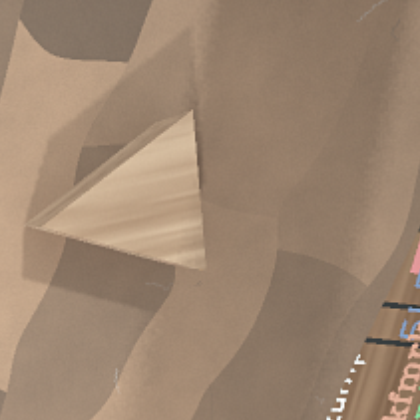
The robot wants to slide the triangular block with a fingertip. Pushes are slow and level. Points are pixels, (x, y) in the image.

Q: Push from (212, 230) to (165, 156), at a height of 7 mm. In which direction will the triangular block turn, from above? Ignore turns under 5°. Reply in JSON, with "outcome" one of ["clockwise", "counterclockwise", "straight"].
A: {"outcome": "counterclockwise"}
